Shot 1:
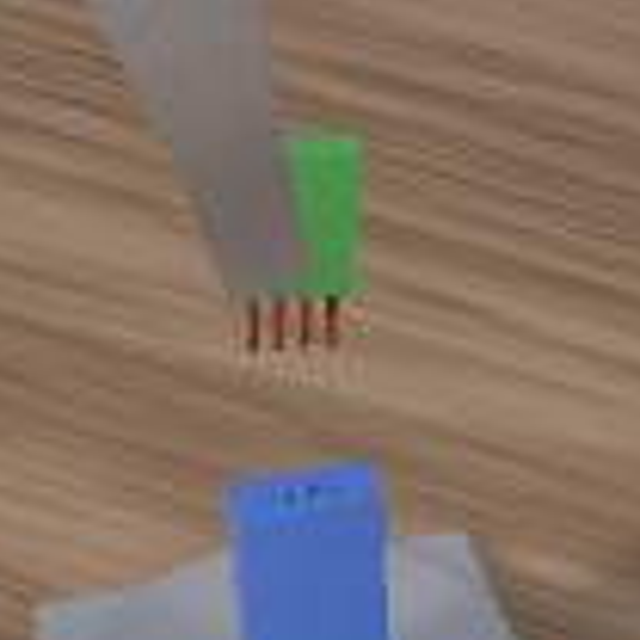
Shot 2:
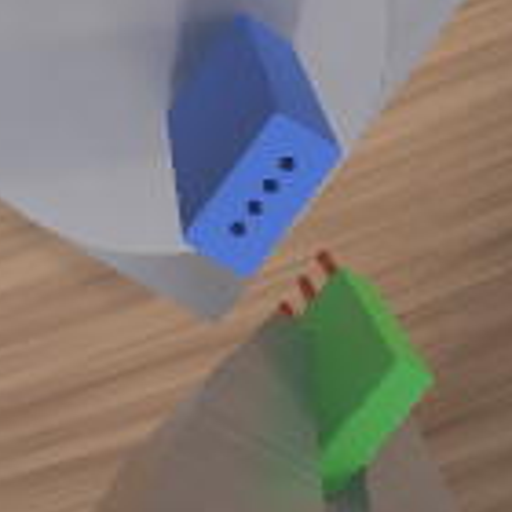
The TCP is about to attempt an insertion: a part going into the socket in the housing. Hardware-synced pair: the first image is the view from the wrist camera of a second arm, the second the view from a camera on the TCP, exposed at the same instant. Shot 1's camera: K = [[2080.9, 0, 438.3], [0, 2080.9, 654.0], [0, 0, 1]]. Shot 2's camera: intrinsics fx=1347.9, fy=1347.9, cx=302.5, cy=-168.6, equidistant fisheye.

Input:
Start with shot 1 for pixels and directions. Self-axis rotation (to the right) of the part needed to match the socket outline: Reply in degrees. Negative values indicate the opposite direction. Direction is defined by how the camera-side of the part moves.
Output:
2

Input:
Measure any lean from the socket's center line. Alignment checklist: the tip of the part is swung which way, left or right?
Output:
left

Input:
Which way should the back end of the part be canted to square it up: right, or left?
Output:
It should be canted left.
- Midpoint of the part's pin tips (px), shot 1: [291, 347]
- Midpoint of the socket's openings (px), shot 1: [303, 491]
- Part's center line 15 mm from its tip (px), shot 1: [294, 247]
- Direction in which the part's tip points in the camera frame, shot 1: [-0.07, 0.76, 0.65]
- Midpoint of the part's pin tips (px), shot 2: [293, 294]
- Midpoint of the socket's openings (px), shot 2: [262, 197]
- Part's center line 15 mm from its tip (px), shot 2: [326, 358]
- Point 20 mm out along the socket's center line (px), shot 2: [283, 270]
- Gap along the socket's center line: 24.1 mm
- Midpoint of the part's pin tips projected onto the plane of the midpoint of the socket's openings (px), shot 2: [266, 203]
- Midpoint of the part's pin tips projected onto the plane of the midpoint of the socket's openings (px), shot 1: [302, 495]
